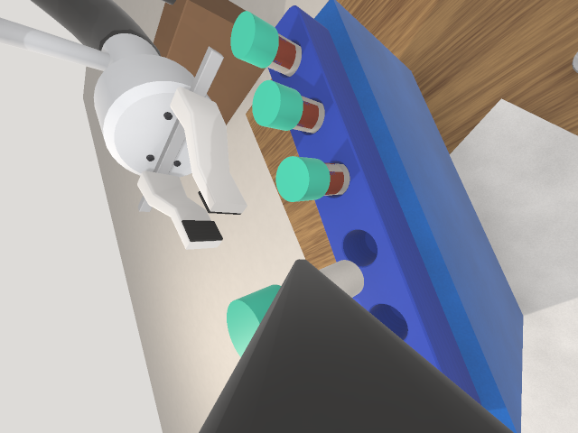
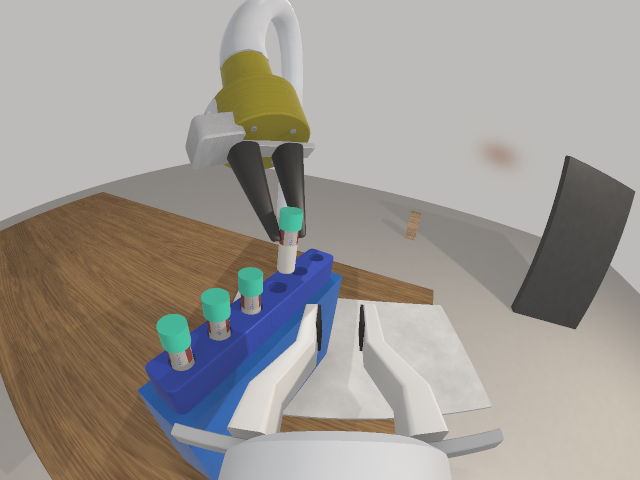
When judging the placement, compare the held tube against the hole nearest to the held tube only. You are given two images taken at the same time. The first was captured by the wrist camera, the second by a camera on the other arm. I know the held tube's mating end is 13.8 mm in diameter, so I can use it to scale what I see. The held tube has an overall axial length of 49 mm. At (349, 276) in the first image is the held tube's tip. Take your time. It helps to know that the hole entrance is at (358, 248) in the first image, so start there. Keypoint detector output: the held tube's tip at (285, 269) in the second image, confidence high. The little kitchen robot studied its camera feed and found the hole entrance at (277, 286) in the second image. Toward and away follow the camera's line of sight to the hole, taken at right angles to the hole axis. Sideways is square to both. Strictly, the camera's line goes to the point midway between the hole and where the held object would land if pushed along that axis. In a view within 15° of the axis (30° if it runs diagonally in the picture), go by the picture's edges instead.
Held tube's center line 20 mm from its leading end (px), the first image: (316, 294)
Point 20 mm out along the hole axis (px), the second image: (278, 264)
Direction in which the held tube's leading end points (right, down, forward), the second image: [-0.14, 0.88, 0.45]
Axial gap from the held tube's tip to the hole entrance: 11.9 mm
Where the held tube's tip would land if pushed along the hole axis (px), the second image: (284, 282)
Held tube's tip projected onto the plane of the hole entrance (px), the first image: (363, 268)
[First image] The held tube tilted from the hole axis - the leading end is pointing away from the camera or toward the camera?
Toward
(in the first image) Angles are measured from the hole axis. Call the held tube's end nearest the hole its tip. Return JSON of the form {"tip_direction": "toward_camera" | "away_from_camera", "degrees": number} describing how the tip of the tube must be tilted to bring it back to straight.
{"tip_direction": "away_from_camera", "degrees": 2}
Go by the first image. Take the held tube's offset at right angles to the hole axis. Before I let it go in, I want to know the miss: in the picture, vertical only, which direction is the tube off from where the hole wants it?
Down
